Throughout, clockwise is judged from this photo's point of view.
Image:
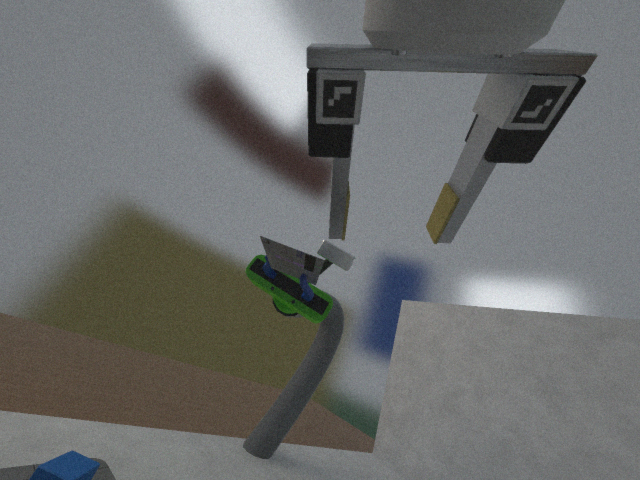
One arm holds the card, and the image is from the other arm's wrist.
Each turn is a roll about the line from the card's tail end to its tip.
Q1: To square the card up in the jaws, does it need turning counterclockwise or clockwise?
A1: Clockwise

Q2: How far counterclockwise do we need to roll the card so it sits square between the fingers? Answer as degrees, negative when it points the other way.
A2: -10.6
